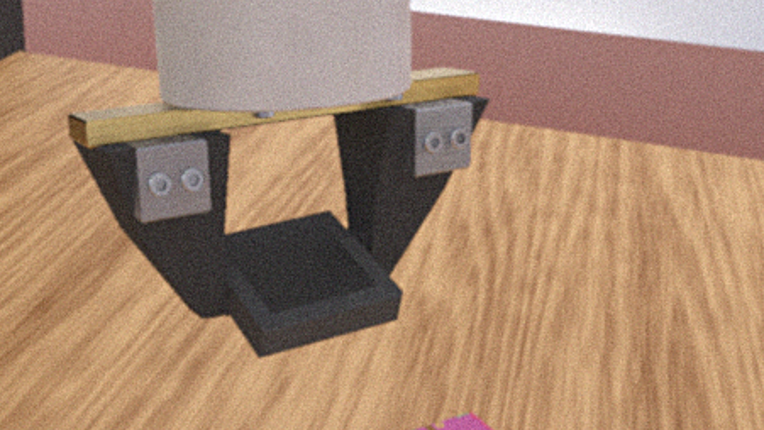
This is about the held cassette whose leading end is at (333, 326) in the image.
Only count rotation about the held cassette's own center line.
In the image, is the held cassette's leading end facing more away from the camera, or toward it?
toward

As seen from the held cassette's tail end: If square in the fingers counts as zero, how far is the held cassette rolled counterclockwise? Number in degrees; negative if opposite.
-3.2

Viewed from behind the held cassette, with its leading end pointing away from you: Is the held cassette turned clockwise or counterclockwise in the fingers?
clockwise
